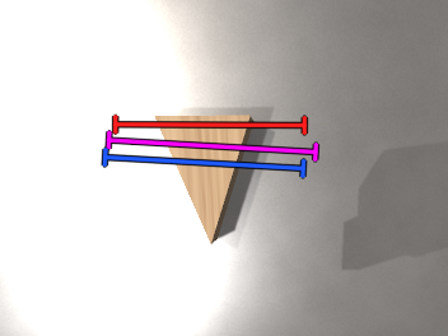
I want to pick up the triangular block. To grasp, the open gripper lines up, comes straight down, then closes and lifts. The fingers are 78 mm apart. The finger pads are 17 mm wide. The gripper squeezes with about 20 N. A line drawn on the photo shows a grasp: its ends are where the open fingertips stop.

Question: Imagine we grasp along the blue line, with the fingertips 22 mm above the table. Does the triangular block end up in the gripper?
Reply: No
